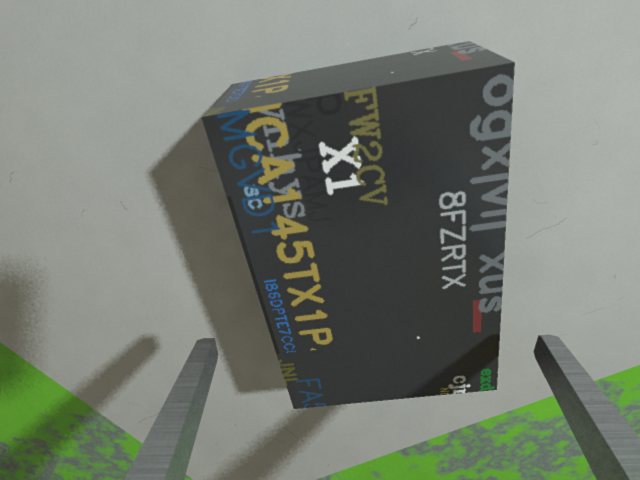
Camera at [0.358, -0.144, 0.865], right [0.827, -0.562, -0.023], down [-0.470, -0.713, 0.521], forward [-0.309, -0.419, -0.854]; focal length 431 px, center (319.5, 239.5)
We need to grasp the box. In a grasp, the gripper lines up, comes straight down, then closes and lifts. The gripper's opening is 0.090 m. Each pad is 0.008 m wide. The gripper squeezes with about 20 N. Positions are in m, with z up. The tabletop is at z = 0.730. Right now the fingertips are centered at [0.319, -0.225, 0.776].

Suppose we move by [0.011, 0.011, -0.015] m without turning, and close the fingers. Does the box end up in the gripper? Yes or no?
Yes
